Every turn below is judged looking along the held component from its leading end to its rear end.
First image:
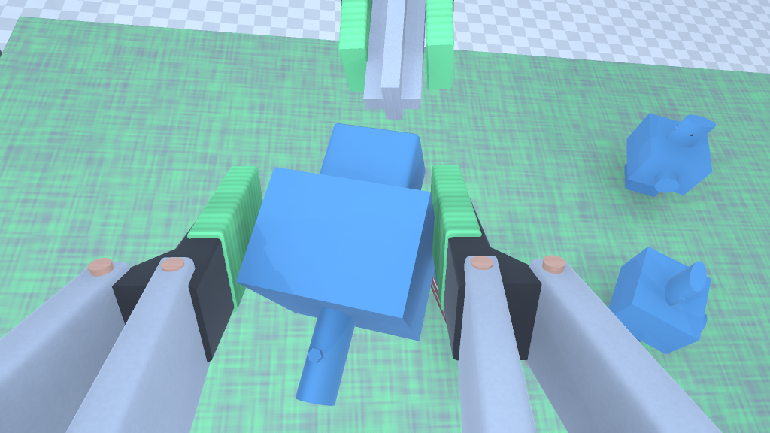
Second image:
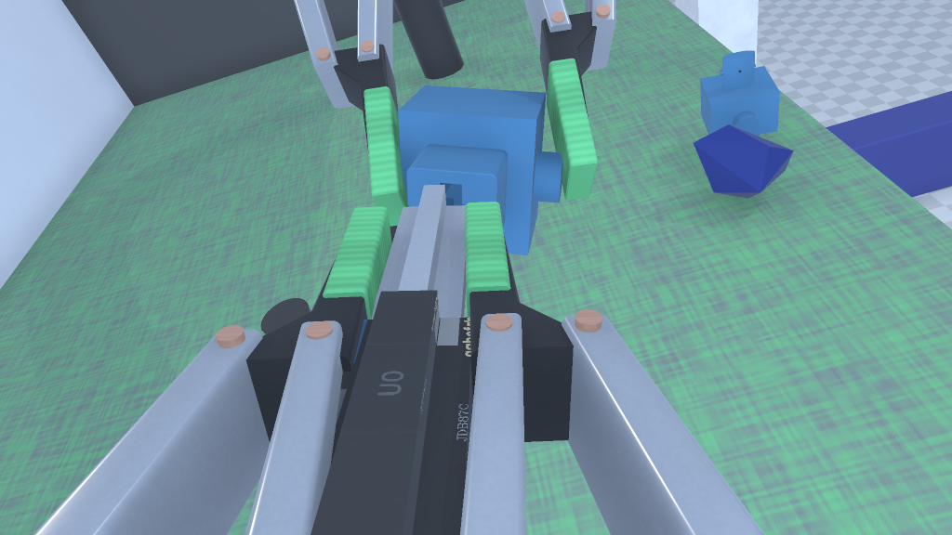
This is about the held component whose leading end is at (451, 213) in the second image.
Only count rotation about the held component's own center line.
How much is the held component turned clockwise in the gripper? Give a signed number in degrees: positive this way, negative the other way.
8.7
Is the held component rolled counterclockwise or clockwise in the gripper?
Clockwise
